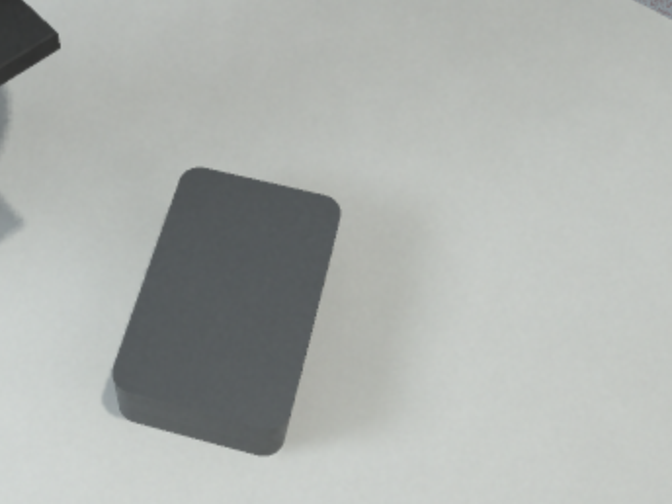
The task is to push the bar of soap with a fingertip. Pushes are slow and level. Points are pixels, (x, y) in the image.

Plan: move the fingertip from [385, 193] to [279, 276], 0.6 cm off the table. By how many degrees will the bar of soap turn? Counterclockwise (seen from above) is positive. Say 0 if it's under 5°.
0
